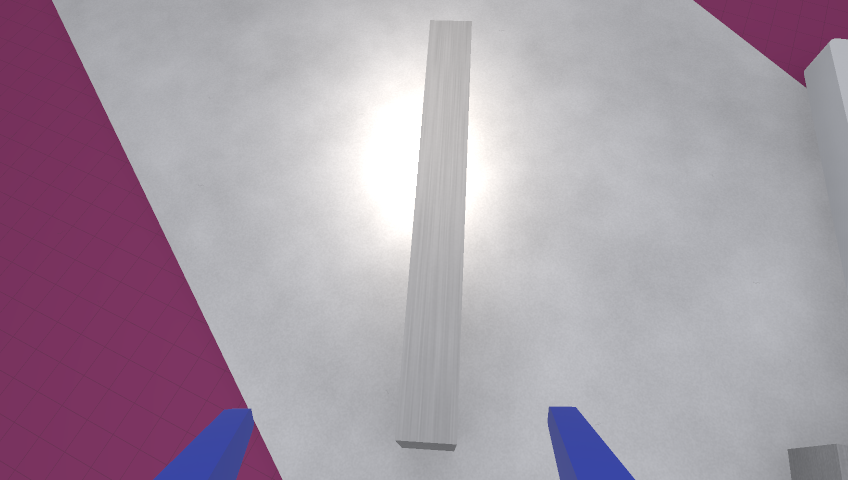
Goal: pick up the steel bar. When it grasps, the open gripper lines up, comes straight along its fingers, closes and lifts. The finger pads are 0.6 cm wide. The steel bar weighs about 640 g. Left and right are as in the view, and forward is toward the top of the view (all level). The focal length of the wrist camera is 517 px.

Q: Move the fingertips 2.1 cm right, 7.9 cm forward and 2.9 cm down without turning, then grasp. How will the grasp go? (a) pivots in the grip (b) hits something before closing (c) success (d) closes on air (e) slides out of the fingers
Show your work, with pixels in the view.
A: Open fingertips: (361, 206) and (567, 203)
Their height above the table: 1.1 cm
Way in: clear.
The fingers overlap it by 3.2 cm from their tips.
Width at the pads: 1.7 cm
Once gripped, the pads press on it head-on.
Weight: about 640 g
Center of mass: (440, 210)
The pads can hold that.
Answer: c
